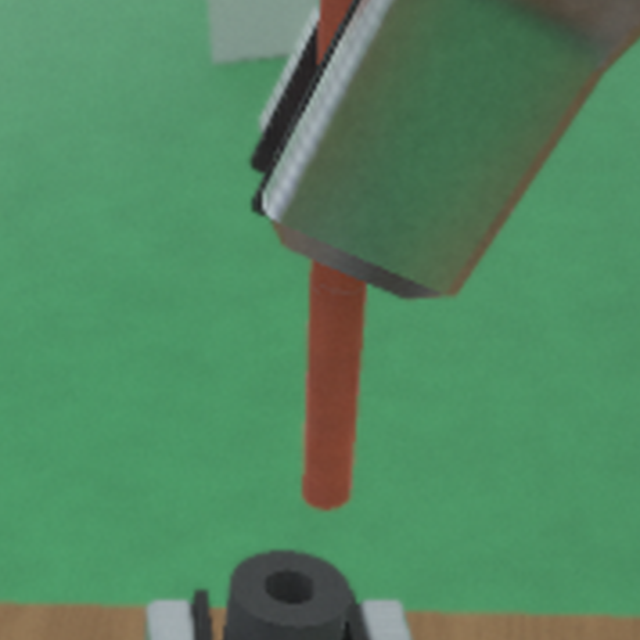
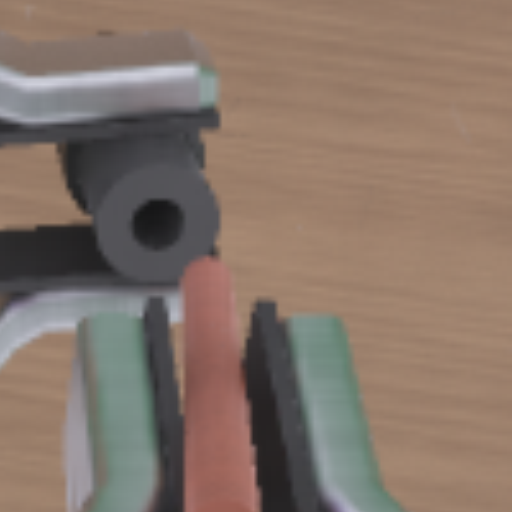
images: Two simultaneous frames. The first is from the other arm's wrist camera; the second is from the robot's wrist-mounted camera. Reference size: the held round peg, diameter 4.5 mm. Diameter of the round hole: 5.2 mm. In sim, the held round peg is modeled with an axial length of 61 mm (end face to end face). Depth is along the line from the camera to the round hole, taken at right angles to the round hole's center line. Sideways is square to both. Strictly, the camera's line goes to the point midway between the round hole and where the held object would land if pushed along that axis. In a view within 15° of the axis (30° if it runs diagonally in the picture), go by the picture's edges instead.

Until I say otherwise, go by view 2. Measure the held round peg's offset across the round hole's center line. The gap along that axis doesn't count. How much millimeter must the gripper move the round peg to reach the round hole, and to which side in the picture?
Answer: 2.2 mm to the left

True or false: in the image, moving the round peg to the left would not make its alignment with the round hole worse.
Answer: True

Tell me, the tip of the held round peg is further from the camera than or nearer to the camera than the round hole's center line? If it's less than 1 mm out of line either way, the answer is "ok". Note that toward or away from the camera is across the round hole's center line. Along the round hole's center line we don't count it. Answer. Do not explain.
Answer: further

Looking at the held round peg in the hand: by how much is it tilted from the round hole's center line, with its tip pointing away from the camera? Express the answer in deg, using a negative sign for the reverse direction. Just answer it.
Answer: 10

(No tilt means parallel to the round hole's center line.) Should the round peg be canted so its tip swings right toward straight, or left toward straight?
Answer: Left

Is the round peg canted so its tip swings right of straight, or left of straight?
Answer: Right
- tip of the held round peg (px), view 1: (326,493)
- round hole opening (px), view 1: (290,587)
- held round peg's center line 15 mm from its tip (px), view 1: (333,363)
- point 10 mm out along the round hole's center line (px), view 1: (304,502)
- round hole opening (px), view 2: (158,224)
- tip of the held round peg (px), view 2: (207,281)
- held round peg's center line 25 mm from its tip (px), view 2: (212,359)
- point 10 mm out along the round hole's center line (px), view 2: (172,261)
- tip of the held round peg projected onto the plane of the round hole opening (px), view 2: (192,247)
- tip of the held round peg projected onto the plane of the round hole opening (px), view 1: (312,566)
